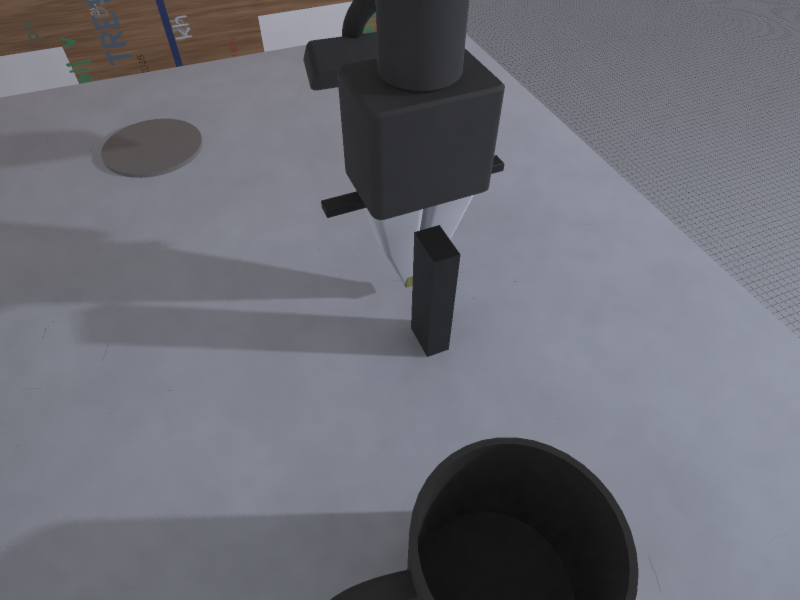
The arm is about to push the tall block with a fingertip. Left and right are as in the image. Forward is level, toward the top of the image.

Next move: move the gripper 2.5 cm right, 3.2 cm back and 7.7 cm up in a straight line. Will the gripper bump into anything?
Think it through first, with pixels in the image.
Path of the gripper's tip: [412, 279] to [463, 225]
Height above the table: 1.5 cm to 9.1 cm
After 4.0 cm, a finger hits the tall block at [415, 231].
Answer: Yes
